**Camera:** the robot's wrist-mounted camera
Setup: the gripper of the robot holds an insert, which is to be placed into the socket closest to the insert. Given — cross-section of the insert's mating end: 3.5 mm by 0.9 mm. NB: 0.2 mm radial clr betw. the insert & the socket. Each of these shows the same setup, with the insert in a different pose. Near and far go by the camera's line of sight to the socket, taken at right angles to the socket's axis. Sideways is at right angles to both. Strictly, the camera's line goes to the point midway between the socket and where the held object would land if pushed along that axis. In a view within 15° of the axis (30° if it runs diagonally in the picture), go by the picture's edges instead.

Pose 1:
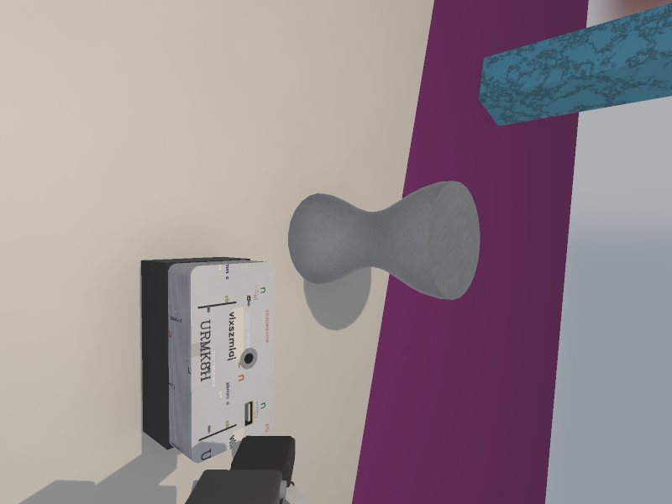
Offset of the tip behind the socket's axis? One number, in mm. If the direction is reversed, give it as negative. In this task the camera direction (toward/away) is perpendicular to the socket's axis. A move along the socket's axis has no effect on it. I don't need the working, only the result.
3
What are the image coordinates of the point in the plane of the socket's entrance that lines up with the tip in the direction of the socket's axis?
[212, 431]
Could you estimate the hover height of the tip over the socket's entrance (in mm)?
17 mm

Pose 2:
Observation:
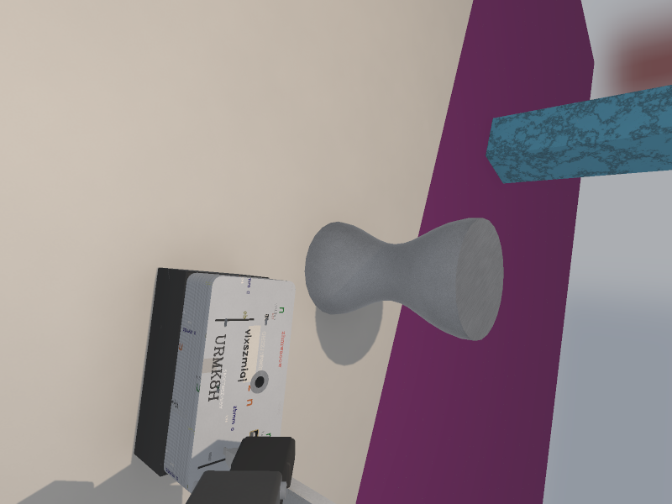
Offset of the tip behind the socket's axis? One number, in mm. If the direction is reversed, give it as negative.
5
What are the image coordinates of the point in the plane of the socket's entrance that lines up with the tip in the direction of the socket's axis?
[223, 450]
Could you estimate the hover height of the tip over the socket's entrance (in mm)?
0 mm

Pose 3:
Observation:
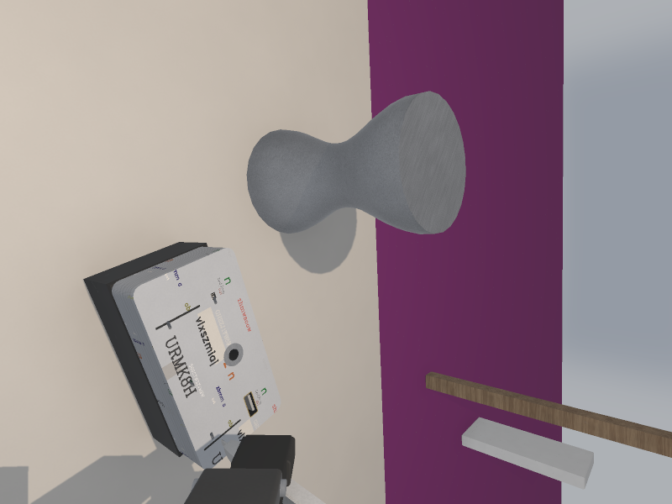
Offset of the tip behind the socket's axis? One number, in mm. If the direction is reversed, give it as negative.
0
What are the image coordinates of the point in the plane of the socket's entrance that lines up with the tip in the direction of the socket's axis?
[212, 436]
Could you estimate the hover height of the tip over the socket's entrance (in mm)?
9 mm
